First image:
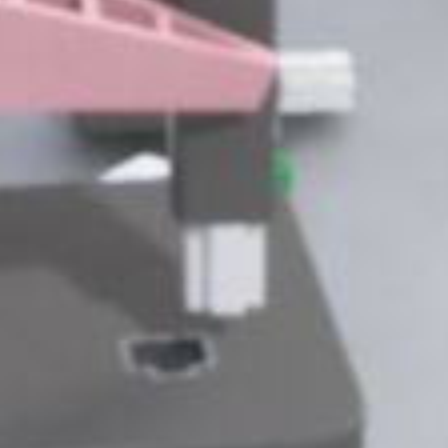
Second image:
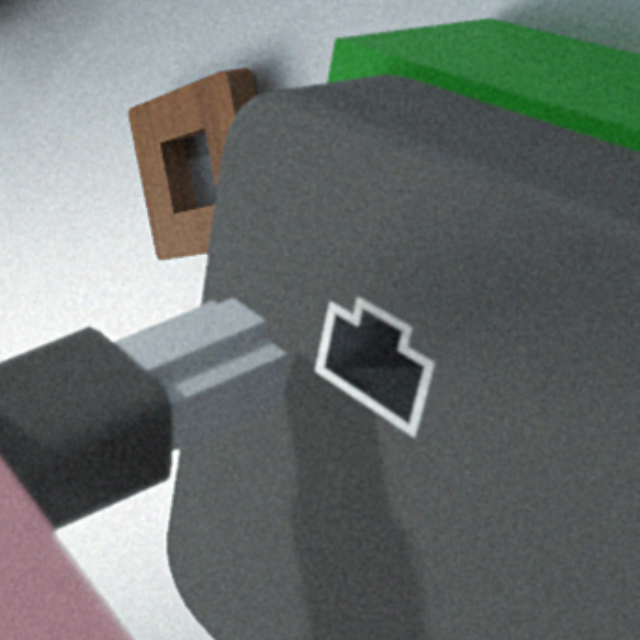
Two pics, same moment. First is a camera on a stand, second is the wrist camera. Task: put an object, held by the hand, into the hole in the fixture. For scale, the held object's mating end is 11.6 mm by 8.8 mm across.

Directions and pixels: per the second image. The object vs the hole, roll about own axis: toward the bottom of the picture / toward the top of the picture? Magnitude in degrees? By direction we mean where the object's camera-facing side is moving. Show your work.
Across its tip, its midline runs from (214,323) to (286,378)
Matched to the hole, that would run from (214,325) to (286,376)
So it's rolled about 3° toward the bottom of the picture
Final answer: 3° down
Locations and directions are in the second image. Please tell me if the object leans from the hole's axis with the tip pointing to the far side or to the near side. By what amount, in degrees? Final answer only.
6° to the near side
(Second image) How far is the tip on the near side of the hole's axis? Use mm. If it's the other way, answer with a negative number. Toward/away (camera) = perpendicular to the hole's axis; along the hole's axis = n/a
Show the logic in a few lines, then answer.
The second image: tip at (249,349), hole at (371,366)
The first image: tip at (222,301), hole at (168,352)
Let g be the gap along the axis, d the offset away from the second image's camera, and s the offset downward in the second image
s ≈ -4.8 mm
In the second image it looks 10.9 mm out along the axis: 0.74 g + 0.68 d + 0.02 s = 10.9
In the first image it looks 8.2 mm across the axis (right is positive): 0.66 d - 0.75 s = 8.2
Solving: g = 8.5 mm, d = 7.0 mm
Final answer: -7.0
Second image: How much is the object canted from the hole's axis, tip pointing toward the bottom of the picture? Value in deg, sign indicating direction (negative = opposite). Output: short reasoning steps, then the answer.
Tip at (249,349)
20 mm back along its center line: (89,417)
If it were straight, that would be at (89,387)
The difference has a component of 28.8 px toward the bottom of the picture
At about 9.87 px/mm, that's 28.8 / 9.87 = 2.9 mm
Its rear end leans asin(2.9 / 20) = 8° that way, so its tip points toward the top of the picture
Final answer: -8
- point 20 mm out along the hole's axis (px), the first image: (171,243)
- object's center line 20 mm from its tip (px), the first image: (222,179)
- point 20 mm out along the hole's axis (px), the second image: (211,407)
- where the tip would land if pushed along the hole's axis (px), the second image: (312,334)
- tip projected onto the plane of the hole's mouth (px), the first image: (221,346)
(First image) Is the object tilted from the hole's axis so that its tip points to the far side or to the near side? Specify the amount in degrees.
10° to the near side
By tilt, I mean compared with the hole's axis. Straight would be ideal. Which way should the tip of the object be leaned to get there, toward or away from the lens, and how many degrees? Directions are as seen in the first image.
Away from the lens, 10°
